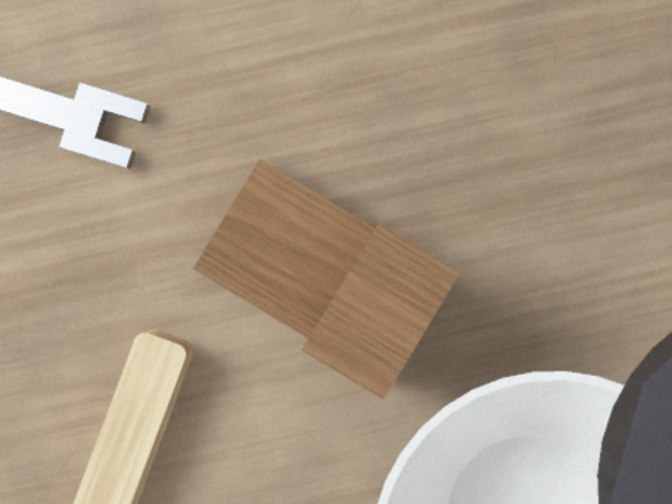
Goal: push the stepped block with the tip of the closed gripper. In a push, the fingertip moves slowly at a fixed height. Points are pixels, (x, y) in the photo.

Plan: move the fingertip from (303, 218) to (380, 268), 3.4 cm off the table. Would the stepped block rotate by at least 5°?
Yes.
